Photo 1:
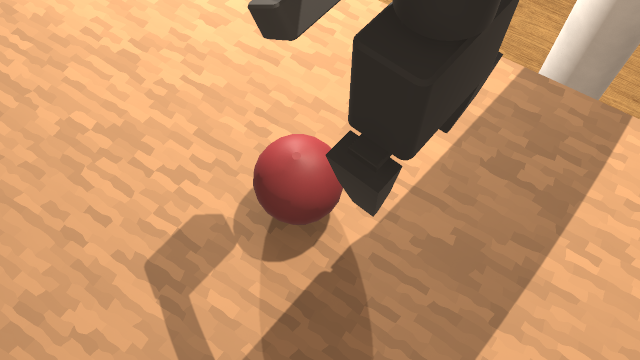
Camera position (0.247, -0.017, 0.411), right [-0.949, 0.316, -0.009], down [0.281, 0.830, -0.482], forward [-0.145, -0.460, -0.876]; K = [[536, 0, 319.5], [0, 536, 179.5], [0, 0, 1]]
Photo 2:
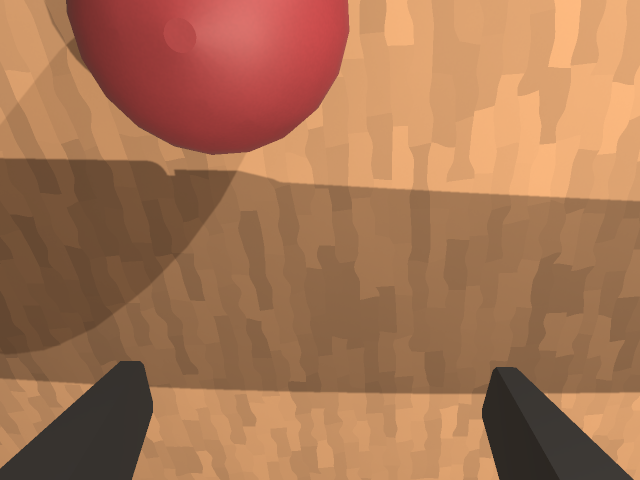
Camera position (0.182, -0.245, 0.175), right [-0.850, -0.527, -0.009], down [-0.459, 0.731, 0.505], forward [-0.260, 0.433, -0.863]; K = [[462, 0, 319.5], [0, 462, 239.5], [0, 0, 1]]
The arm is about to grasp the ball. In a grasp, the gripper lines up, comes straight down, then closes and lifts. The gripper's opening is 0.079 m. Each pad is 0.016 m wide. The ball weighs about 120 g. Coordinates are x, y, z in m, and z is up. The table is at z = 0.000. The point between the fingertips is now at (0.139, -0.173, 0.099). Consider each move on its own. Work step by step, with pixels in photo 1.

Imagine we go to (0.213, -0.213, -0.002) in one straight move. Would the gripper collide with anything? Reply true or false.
Path of the gripper's tip: (403, 165) to (289, 211)
Height above the table: 0.099 m to -0.002 m
After 0.102 m, a finger hits the ball at (332, 153).
Answer: true

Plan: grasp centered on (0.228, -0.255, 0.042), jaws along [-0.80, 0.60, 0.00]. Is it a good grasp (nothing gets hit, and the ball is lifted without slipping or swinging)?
Open fingertips: (209, 136) and (300, 162)
Their height above the table: 0.042 m
Way in: a finger hits the ball at (299, 150).
Answer: No.

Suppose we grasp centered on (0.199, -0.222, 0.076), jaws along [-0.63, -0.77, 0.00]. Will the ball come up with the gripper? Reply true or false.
Open fingertips: (276, 195) and (316, 109)
Their height above the table: 0.076 m
Way in: clear.
Between the pads: nothing. They close 0.003 m short of it.
Answer: false

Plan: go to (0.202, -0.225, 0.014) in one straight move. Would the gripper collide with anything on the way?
Path of the gripper's tip: (403, 165) to (296, 187)
Height above the table: 0.099 m to 0.014 m
After 0.069 m, a finger hits the ball at (293, 207).
Answer: Yes.

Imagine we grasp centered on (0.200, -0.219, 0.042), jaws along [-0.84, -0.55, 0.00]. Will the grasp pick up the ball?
Open fingertips: (267, 211) and (330, 142)
Their height above the table: 0.042 m
Way in: clear.
The fingers overlap it by 0.031 m from their tips.
Width at the pads: 0.070 m
Once gripped, the pads press on it about 10° from head-on.
Weight: about 120 g
Center of mass: (298, 179), 0.002 m horizontally from the middle of where it's gripped
The pads can hold that.
Answer: Yes
